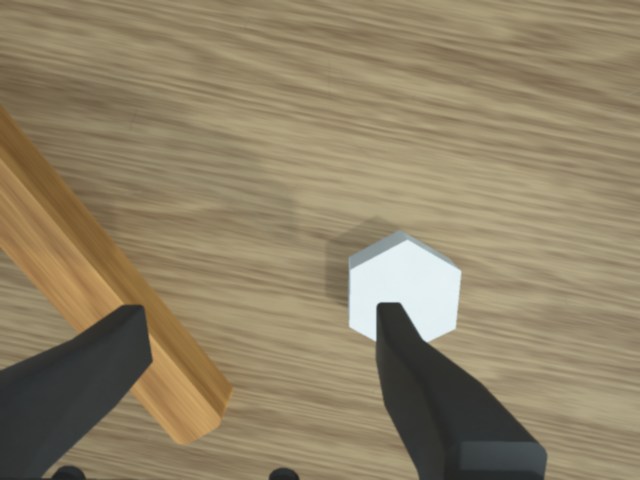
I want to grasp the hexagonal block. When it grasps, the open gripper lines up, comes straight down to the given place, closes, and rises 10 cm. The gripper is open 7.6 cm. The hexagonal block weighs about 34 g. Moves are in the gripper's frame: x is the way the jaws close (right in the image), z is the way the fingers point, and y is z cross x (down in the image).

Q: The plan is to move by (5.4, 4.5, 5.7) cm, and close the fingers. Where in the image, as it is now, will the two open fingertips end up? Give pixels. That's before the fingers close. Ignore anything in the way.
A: (319, 358) and (471, 357)

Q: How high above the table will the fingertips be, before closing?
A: 0.8 cm

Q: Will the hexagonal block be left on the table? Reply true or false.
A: true

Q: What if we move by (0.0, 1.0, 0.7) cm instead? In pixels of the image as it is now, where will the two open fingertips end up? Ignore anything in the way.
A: (163, 352) and (374, 351)

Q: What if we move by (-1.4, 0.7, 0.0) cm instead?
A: (111, 354) and (333, 353)

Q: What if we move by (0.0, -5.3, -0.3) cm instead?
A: (116, 178) and (378, 172)
